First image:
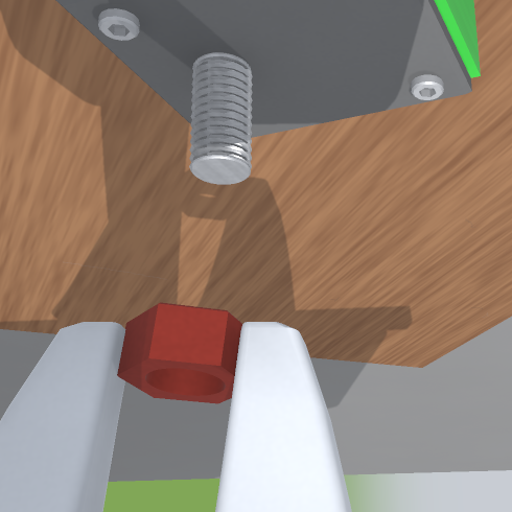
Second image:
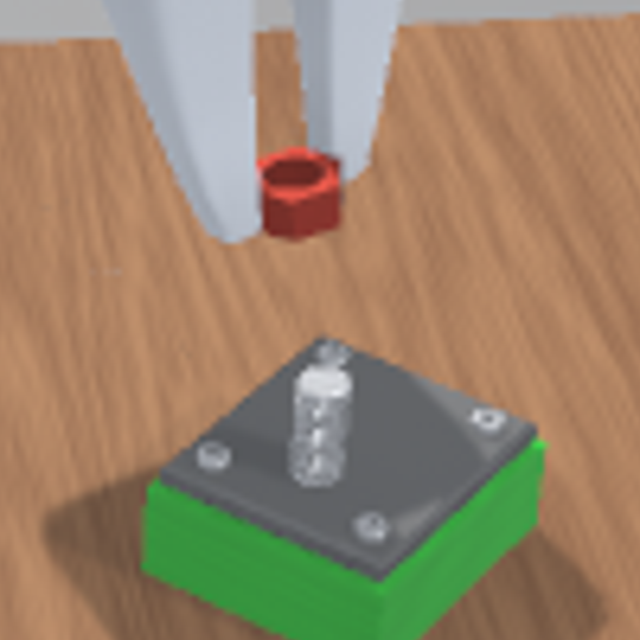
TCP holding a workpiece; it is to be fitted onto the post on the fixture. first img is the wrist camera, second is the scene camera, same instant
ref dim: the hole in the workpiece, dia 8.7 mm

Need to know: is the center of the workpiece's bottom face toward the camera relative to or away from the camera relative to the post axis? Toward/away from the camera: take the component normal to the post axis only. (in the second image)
Away
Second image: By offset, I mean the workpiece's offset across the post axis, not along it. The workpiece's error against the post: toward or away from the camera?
Away
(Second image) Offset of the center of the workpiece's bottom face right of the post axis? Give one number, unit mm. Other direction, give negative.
-5.8
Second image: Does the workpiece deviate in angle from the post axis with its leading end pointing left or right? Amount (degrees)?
Right, 8°
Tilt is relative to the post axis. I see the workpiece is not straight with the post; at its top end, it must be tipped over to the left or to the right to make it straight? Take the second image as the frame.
It must be tipped to the right.
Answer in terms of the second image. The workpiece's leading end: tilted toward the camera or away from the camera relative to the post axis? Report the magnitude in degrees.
Toward, 1°
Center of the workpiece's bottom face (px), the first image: [194, 328]
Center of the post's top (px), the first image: [220, 171]
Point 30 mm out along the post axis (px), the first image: [216, 389]
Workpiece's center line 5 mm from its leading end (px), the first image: [187, 367]
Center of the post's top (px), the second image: [324, 381]
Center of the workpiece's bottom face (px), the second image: [297, 215]
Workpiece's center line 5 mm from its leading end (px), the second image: [294, 184]
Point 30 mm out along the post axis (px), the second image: [340, 203]
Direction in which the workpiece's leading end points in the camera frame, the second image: [0.09, 0.82, 0.56]
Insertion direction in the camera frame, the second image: [-0.04, 0.81, 0.58]
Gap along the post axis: 24.4 mm
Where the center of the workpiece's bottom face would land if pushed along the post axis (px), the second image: [285, 359]
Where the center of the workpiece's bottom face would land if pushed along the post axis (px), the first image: [199, 144]
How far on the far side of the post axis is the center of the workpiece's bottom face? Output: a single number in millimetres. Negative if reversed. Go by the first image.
-7.0
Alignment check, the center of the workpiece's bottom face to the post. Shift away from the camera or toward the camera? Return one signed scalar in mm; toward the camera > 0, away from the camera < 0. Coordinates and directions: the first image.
-7.0
